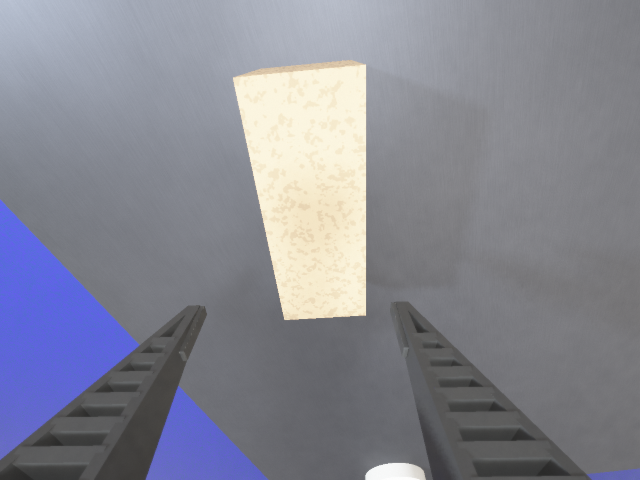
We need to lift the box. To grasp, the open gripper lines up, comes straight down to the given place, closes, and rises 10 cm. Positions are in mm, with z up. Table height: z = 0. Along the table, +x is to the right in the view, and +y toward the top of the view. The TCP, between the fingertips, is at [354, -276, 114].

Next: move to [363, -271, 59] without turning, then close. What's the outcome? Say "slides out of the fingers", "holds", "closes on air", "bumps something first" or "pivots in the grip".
holds

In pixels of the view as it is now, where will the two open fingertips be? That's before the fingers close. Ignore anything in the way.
[256, 223] and [386, 220]

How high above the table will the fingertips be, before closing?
59 mm

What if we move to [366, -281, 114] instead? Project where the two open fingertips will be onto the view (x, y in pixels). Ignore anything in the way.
[242, 319] and [422, 315]

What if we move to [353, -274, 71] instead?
[231, 241] and [370, 238]

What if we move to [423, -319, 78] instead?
[371, 317] and [494, 315]

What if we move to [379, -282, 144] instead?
[263, 400] and [497, 397]

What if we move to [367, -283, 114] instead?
[244, 321] and [423, 318]

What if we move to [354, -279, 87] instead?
[226, 268] and [377, 265]

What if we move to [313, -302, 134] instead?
[85, 405] and [273, 402]

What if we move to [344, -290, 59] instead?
[226, 253] and [348, 250]
